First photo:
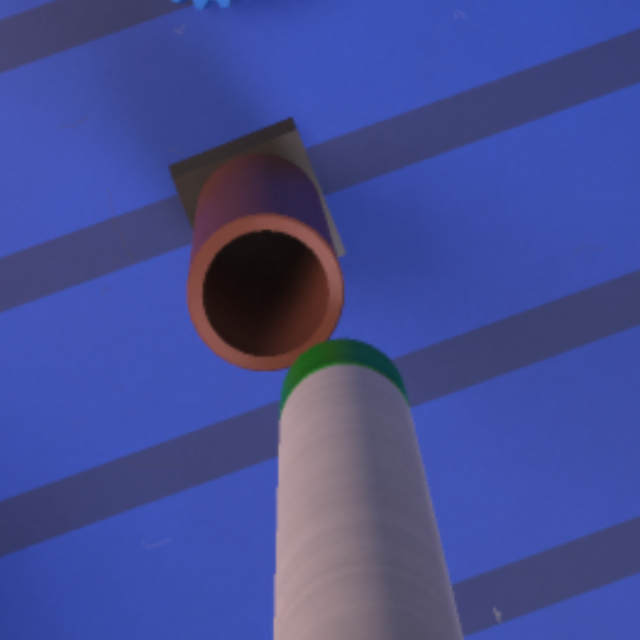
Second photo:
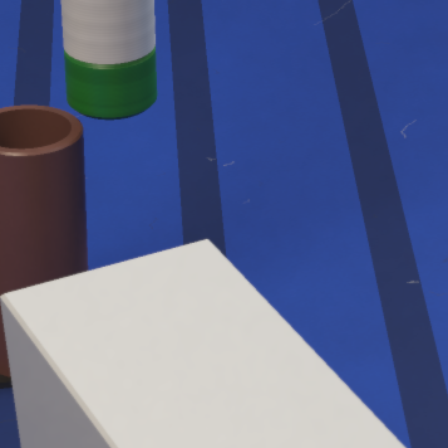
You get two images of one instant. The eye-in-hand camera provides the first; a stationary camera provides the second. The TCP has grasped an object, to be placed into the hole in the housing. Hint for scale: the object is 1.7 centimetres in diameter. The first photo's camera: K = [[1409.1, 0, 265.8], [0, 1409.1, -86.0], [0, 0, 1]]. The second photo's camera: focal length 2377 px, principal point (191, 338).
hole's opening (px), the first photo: (265, 293)
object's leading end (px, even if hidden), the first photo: (343, 399)
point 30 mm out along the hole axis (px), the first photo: (271, 364)
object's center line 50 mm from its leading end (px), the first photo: (360, 573)
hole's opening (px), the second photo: (24, 128)
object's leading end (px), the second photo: (112, 101)
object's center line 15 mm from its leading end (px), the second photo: (108, 28)
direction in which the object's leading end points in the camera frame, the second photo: [0.02, 0.84, 0.54]
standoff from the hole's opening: 3 mm
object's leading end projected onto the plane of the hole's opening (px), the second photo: (112, 114)
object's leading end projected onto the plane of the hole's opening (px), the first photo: (341, 392)
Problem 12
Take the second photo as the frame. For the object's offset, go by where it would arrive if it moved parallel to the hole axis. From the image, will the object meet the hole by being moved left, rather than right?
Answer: Yes
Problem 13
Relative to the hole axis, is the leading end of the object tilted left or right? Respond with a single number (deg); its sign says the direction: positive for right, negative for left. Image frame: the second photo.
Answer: 0.9
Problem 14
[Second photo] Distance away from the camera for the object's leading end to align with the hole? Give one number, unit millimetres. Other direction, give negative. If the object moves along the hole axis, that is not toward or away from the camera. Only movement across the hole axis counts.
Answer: -5
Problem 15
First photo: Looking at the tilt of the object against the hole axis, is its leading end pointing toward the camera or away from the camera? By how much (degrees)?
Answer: away, 0.4 degrees
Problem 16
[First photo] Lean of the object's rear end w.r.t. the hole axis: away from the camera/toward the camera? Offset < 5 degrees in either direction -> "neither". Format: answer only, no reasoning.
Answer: neither
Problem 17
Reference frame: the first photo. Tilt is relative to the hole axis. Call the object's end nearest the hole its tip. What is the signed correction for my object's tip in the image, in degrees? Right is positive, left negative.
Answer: -2.4°
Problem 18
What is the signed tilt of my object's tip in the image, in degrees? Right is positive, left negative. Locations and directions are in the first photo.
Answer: 2.4°
